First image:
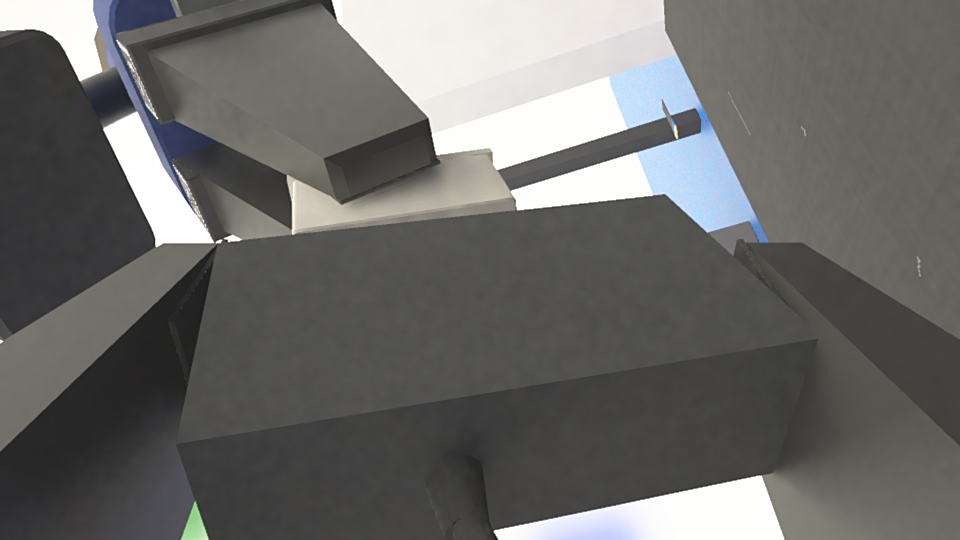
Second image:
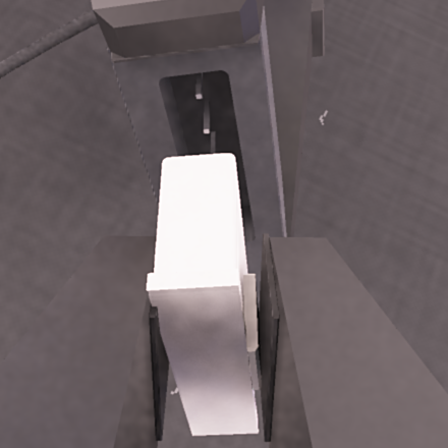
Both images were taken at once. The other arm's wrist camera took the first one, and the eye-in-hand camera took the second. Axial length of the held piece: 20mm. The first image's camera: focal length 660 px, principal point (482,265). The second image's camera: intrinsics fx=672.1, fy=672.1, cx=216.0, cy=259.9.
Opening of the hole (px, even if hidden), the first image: (405,285)
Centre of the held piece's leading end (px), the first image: (410,239)
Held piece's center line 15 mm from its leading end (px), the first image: (397,196)
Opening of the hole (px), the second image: (213,170)
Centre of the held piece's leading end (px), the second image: (212,244)
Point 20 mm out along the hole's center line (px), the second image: (211,282)
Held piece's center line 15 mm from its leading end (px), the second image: (212,339)
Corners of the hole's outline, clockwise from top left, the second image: (157,78), (227,69), (256,241), (201,246)
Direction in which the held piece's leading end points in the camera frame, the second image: [0.00, -0.79, 0.62]
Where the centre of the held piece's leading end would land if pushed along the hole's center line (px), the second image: (213,181)
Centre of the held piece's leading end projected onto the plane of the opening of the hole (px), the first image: (422,281)
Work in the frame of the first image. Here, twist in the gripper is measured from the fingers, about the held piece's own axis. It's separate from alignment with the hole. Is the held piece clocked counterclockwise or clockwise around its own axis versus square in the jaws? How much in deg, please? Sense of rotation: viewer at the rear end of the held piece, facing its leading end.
Counterclockwise, 6 deg
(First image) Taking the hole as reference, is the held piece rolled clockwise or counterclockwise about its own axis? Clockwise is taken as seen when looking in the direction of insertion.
Clockwise
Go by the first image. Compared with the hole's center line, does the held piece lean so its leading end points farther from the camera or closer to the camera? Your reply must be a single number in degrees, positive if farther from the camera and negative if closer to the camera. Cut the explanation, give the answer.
0
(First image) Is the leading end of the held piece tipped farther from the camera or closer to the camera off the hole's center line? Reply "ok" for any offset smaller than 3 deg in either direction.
ok
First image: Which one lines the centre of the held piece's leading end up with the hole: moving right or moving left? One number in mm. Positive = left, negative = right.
2.3
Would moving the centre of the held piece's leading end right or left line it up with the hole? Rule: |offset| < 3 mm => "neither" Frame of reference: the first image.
neither
